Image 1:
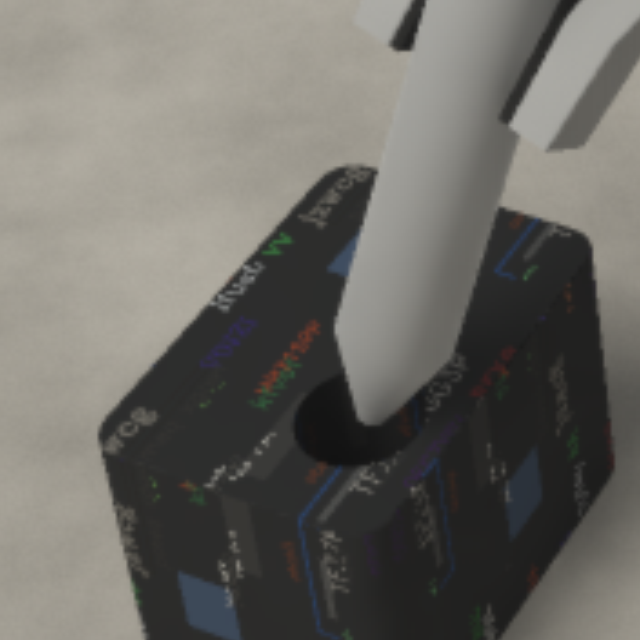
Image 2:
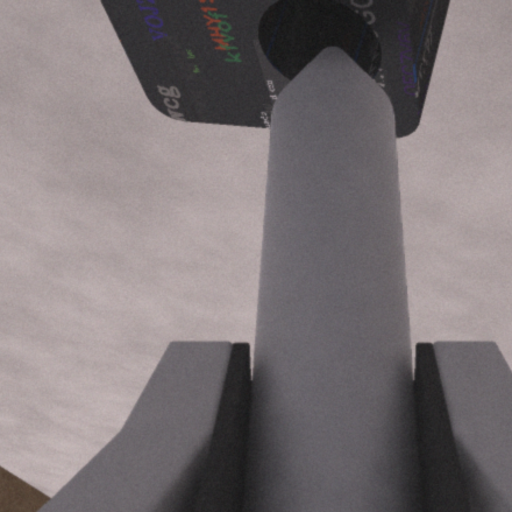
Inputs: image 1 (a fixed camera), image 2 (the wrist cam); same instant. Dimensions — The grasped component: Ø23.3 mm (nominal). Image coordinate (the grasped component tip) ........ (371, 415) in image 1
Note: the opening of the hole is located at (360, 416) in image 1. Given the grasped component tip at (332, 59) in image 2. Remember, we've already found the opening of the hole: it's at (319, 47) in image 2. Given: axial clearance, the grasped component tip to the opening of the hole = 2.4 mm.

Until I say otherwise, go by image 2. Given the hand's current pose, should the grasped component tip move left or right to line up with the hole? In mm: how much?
3.3 mm left
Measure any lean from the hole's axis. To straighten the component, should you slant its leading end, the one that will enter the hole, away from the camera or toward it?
toward
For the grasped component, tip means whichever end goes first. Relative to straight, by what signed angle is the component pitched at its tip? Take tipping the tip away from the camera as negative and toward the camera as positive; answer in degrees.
-16°
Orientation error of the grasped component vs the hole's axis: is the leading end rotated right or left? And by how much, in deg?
10° left
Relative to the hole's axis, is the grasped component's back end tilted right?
yes
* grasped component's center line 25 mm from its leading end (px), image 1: (400, 319)
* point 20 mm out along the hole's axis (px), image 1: (348, 342)
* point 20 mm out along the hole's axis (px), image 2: (294, 122)
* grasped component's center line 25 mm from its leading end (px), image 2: (332, 136)
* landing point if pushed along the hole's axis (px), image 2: (335, 50)
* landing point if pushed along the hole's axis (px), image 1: (373, 424)
